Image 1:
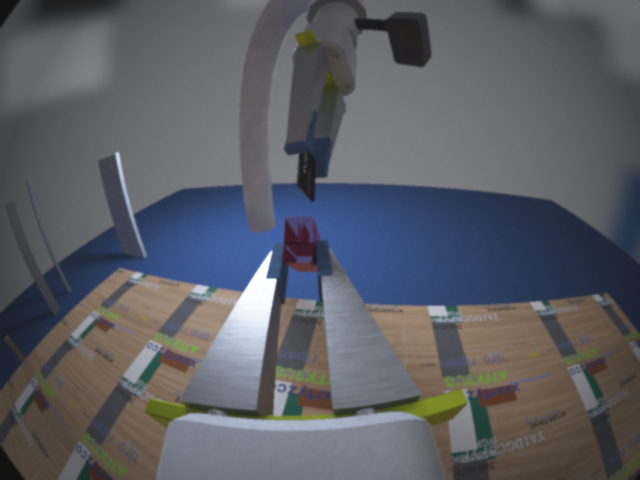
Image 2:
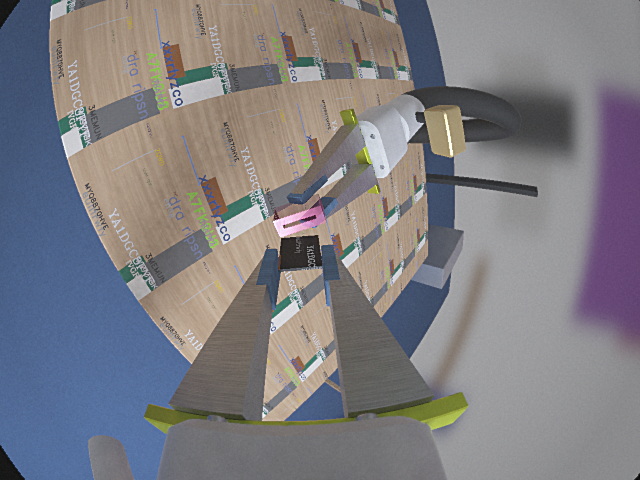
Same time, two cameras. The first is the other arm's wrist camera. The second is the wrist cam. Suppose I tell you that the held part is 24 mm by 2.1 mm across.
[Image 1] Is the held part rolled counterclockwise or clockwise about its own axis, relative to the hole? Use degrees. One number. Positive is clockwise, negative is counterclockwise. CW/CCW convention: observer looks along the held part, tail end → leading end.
14.8
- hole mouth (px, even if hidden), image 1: (304, 227)
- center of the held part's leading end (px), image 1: (306, 194)
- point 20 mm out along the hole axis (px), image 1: (306, 196)
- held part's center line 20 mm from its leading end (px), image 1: (307, 167)
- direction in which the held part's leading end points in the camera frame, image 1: [-0.01, 0.96, -0.27]
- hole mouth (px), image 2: (299, 222)
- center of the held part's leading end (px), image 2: (299, 237)
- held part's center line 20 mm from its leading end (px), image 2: (300, 255)
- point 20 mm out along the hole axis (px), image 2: (299, 236)
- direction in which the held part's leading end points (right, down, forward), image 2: [-0.11, -0.52, 0.85]
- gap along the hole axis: 21 mm
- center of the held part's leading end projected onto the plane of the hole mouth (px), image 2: (299, 221)
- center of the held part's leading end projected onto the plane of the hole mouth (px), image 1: (304, 227)
